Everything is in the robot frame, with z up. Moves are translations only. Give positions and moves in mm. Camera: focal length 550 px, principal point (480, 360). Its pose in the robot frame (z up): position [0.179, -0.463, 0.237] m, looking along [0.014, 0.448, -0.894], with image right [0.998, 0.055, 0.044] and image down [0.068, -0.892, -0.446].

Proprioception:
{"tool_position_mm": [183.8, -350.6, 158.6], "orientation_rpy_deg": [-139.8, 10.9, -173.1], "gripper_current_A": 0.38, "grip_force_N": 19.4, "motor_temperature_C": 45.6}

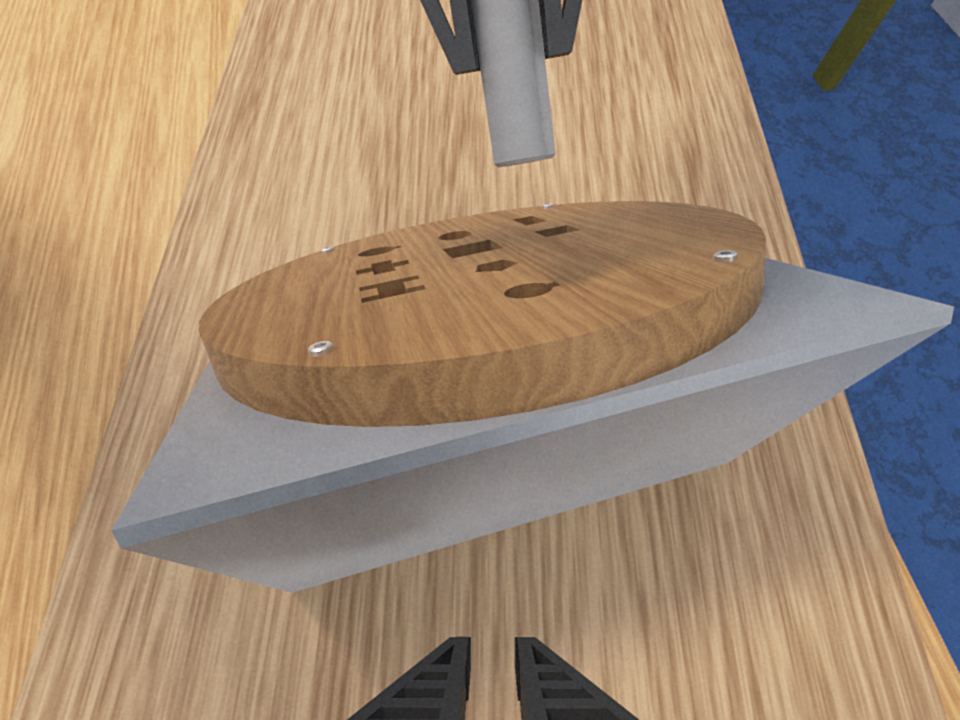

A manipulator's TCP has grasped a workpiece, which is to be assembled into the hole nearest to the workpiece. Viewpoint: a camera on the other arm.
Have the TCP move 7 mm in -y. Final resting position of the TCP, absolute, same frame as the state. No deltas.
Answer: [183.8, -357.6, 158.6]
